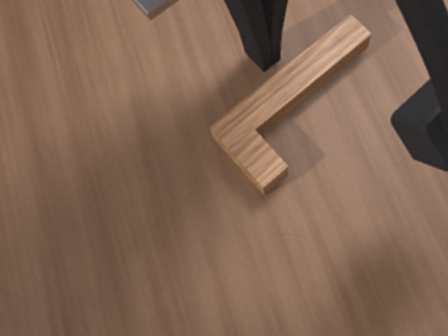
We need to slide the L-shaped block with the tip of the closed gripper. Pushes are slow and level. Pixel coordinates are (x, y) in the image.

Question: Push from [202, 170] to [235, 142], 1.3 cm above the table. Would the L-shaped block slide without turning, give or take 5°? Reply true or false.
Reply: true
